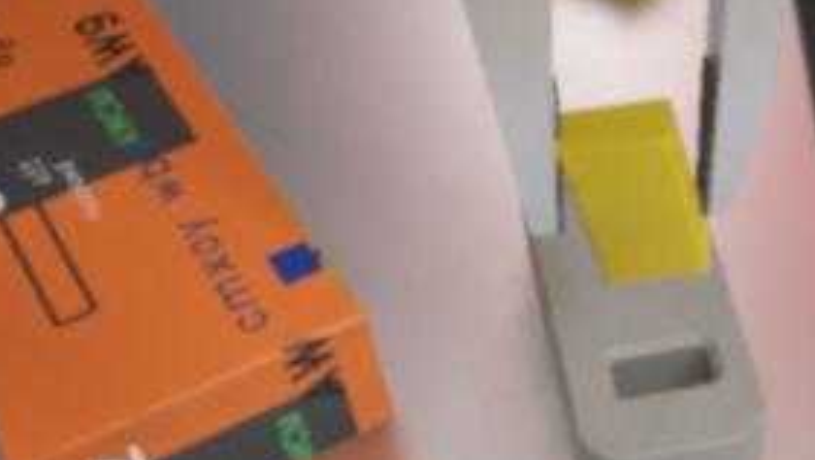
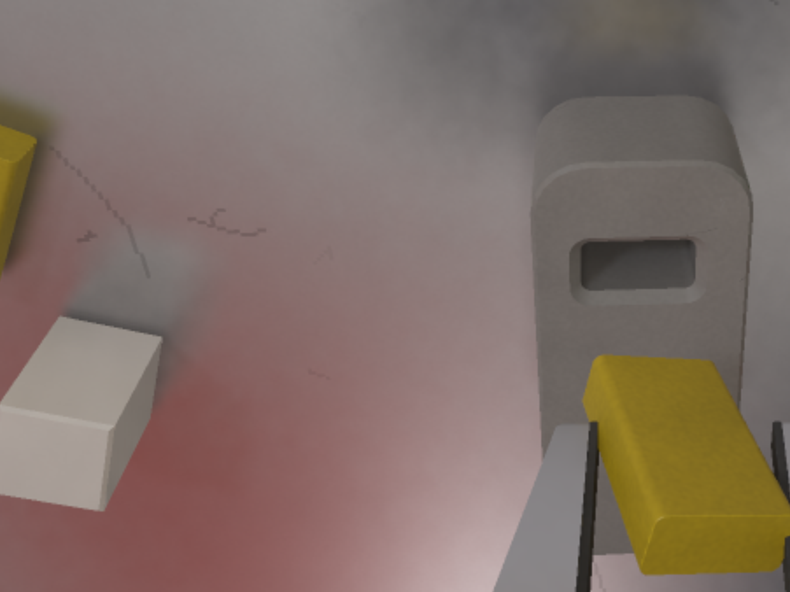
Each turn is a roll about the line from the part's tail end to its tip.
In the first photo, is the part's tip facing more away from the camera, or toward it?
away

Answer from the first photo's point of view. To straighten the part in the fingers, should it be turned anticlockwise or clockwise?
anticlockwise

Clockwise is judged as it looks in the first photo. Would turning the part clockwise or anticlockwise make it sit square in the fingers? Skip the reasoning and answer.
anticlockwise

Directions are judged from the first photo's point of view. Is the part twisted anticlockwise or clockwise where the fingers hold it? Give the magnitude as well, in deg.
15° clockwise

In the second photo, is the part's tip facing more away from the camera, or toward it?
away
